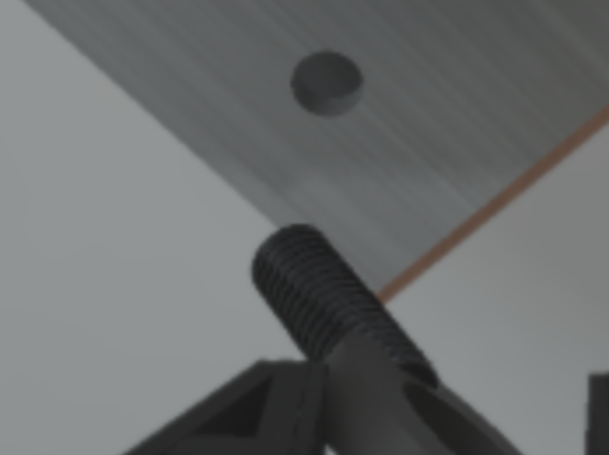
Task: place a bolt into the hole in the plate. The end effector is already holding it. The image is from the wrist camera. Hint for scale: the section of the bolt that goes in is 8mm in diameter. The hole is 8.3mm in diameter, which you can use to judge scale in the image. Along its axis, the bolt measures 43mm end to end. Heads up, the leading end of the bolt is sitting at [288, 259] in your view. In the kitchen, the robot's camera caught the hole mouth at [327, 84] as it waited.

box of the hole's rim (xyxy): [291, 51, 363, 117]
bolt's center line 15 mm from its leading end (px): [360, 352]
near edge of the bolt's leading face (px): [295, 222]
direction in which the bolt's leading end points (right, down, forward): [-0.51, -0.33, 0.79]
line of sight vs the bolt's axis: 41 degrees
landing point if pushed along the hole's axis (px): [327, 105]
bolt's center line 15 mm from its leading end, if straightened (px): [262, 361]
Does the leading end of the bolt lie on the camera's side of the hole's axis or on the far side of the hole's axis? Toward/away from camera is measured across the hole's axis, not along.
far side
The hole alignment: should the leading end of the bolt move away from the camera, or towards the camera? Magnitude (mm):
2.6 mm towards
